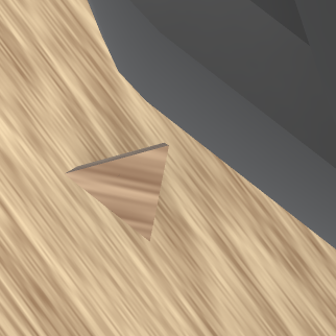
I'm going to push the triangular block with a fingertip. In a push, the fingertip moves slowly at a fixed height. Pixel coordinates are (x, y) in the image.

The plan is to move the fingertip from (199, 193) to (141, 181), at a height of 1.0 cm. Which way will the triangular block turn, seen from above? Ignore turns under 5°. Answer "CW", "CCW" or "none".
none

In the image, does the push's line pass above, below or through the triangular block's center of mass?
Through it

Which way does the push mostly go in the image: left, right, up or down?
left
